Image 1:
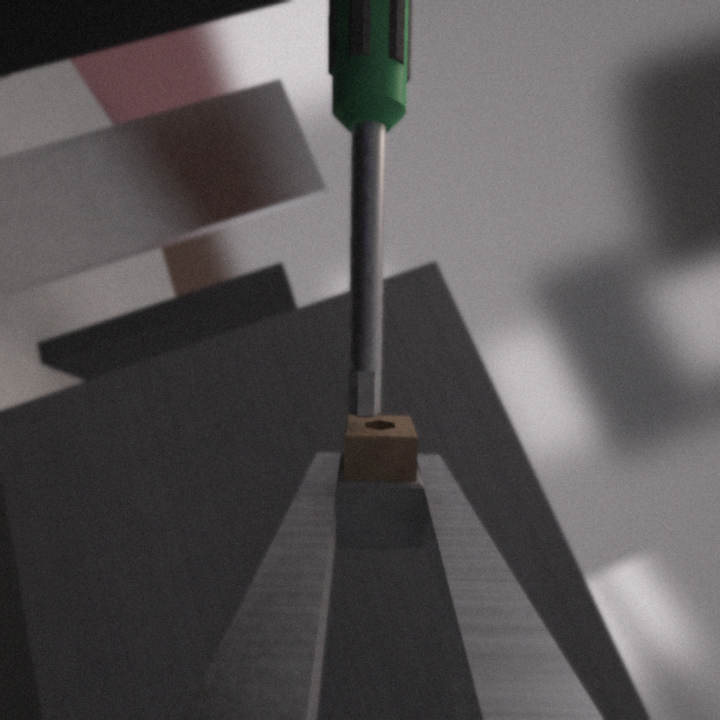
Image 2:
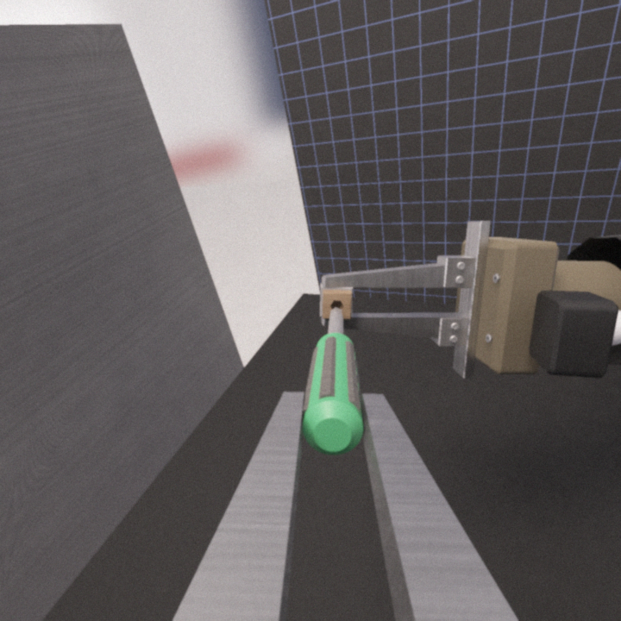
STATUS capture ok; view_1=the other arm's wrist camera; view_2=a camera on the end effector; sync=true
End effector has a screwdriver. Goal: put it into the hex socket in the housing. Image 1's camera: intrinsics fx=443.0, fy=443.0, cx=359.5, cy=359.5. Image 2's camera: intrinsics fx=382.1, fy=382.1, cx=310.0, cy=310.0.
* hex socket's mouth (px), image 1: (379, 424)
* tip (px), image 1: (364, 414)
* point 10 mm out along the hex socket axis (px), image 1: (380, 380)
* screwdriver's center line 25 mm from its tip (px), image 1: (366, 299)
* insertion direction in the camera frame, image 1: [-0.01, 0.99, 0.15]
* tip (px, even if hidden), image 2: (336, 313)
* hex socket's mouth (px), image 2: (337, 306)
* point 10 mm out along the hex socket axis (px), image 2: (337, 310)
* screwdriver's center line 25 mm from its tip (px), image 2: (336, 325)
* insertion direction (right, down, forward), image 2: [0.03, -0.23, 0.97]
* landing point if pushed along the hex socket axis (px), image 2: (336, 312)
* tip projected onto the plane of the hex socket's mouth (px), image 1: (364, 424)
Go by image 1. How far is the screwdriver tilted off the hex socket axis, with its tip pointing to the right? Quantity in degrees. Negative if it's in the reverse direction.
0
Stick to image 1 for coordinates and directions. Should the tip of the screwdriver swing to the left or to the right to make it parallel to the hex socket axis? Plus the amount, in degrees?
0 degrees
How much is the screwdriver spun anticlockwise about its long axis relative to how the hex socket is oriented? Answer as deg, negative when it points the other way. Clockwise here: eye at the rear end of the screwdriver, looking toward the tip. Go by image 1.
-24
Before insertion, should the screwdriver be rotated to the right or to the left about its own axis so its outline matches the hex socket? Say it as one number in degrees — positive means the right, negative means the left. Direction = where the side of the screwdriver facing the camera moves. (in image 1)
24
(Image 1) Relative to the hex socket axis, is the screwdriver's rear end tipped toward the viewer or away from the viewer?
away
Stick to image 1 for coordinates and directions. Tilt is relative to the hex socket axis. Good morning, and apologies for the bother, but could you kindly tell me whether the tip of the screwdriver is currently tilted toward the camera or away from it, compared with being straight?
Toward
